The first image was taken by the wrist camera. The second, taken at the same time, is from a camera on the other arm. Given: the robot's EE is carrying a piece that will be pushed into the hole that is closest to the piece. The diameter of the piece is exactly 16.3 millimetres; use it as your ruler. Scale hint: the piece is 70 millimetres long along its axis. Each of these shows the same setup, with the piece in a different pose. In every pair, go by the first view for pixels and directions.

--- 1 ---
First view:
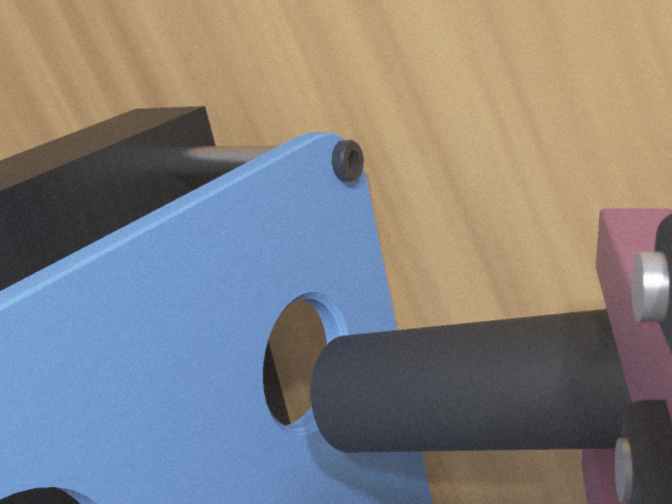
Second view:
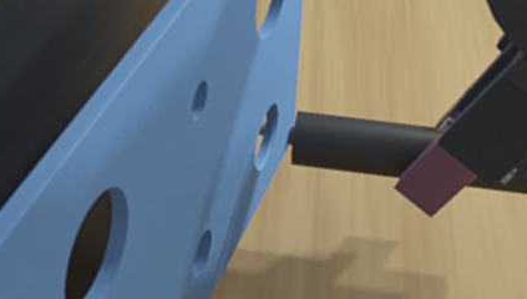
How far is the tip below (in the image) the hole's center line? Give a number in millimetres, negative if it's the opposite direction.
3
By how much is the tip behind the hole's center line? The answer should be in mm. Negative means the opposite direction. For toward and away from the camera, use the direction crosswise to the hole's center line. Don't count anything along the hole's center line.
-2
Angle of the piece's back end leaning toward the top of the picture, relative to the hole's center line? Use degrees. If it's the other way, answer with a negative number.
9
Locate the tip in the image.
[349, 393]
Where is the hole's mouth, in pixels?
[309, 363]
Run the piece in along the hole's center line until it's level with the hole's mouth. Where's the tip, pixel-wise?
[296, 386]
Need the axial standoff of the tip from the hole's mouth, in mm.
9

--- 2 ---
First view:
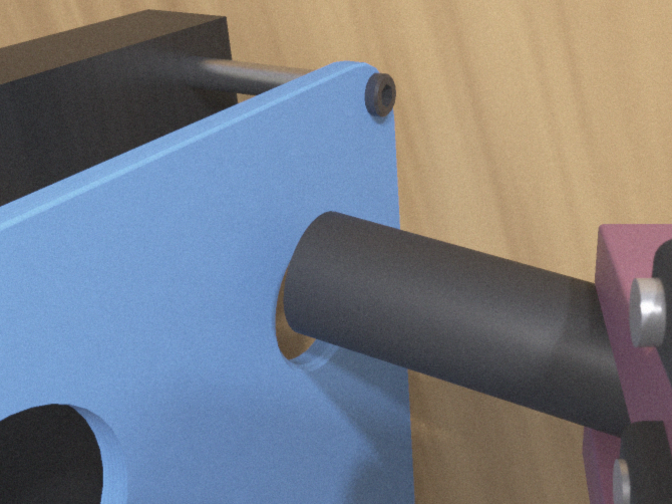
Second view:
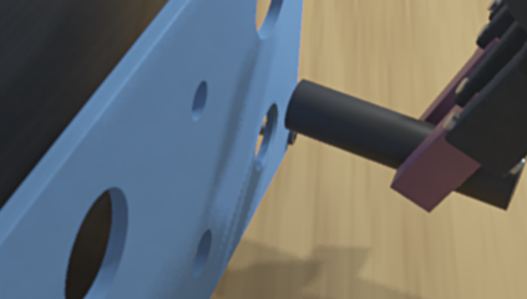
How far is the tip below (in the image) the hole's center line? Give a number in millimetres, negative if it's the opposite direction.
-4
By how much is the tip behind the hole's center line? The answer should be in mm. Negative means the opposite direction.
-11
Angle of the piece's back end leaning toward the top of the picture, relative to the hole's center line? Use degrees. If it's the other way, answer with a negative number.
-4
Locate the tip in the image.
[318, 272]
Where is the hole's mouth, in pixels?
[319, 300]
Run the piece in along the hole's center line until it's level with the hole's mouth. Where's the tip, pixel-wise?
[281, 264]
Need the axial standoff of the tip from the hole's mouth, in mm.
6

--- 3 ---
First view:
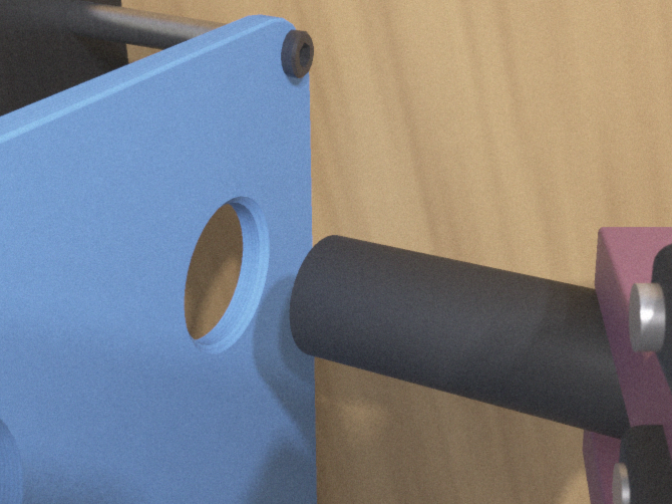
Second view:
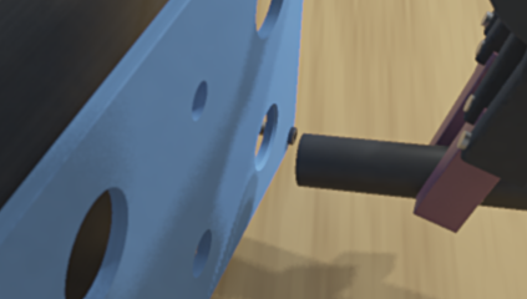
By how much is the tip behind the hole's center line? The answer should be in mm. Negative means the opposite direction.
4
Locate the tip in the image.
[325, 295]
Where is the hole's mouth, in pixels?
[230, 275]
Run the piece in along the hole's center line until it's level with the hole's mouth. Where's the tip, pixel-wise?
[244, 276]
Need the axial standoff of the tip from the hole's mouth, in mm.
12

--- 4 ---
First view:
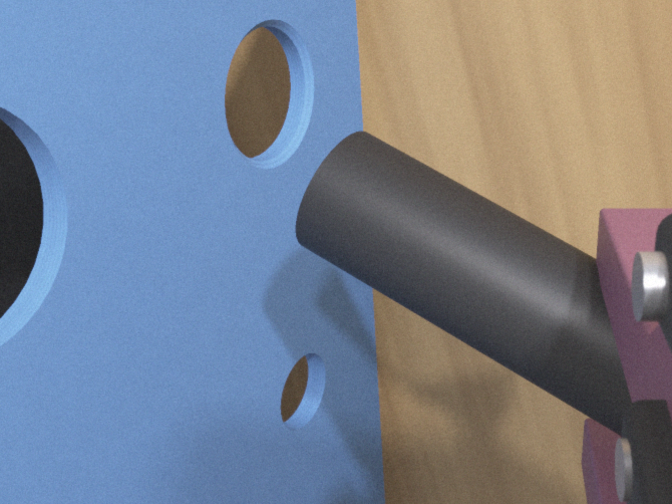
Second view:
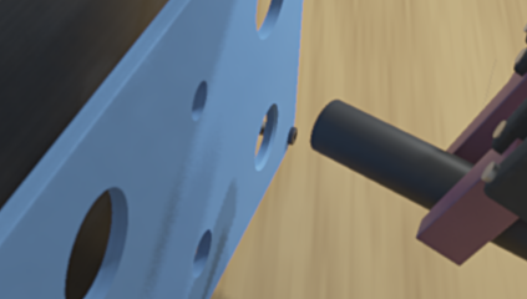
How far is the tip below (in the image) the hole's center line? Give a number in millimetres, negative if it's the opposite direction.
11
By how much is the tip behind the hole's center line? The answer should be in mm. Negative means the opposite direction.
-12
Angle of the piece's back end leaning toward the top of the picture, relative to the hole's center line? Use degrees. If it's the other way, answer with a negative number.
-18
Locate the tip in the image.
[336, 189]
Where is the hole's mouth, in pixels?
[272, 95]
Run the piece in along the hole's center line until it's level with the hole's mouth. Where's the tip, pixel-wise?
[210, 166]
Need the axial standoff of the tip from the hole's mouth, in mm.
20

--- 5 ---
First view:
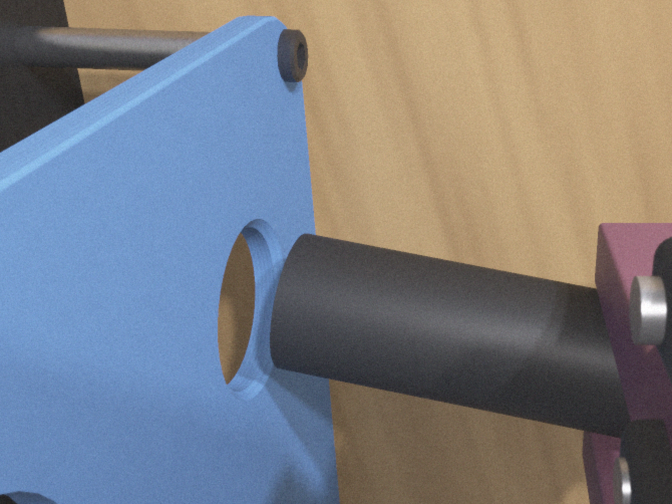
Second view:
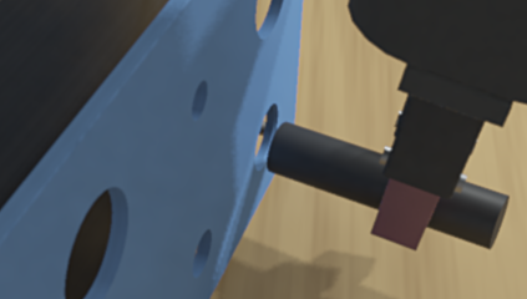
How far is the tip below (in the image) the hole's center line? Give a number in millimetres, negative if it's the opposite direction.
-1
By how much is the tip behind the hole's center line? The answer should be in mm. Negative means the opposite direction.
2
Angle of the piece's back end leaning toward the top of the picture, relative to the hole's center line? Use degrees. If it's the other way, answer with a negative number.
-7
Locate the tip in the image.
[294, 300]
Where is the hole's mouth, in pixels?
[254, 309]
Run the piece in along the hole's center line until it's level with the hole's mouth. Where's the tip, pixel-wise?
[262, 298]
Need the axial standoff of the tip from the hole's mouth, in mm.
4

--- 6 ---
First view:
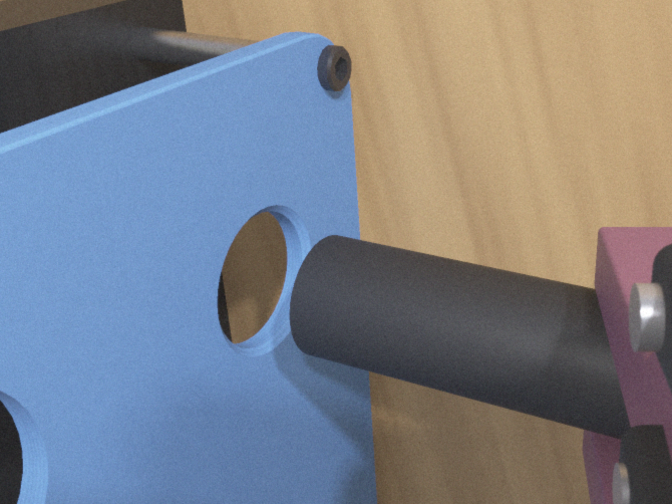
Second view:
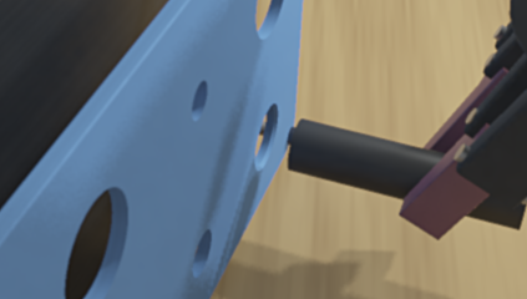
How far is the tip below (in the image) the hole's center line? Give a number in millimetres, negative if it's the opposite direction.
0
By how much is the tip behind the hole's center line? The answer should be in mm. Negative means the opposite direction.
0
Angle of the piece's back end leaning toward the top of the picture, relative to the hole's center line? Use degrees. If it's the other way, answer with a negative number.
0
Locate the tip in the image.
[325, 295]
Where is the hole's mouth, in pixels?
[268, 281]
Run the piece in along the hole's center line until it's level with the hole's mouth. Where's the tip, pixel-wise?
[268, 281]
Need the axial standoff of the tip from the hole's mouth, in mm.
9
